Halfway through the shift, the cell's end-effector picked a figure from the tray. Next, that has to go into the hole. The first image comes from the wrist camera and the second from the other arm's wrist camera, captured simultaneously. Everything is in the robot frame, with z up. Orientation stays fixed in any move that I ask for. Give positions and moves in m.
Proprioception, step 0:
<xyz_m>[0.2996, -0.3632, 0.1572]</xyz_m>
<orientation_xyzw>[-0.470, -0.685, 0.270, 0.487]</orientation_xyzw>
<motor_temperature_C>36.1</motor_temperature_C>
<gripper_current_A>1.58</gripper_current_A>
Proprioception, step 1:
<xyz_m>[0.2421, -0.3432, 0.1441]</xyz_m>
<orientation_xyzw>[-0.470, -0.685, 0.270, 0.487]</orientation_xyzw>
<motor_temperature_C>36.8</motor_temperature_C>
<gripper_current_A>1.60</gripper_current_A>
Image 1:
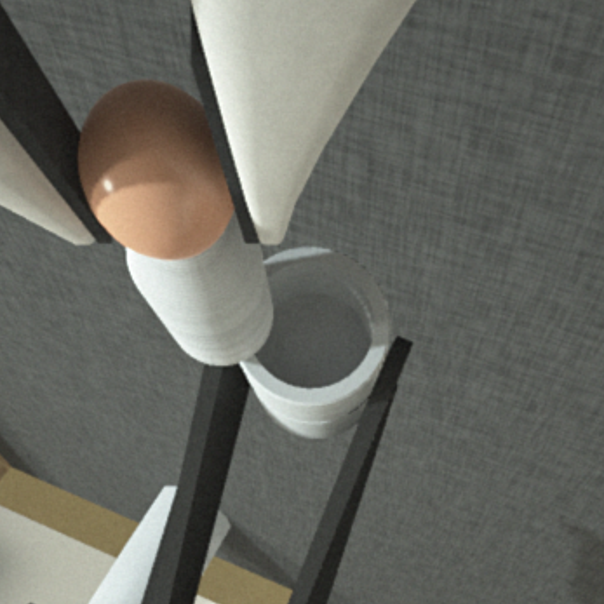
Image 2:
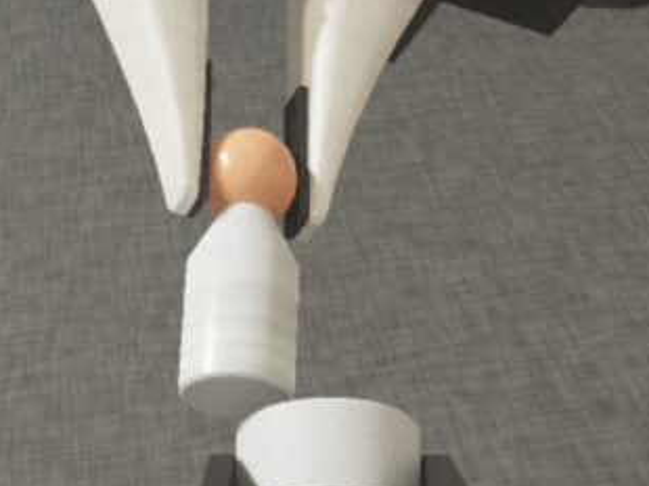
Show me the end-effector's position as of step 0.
[0.2996, -0.3632, 0.1572]

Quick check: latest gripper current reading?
1.60 A

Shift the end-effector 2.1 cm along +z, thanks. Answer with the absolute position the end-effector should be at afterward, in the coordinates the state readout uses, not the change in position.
[0.2421, -0.3432, 0.1651]
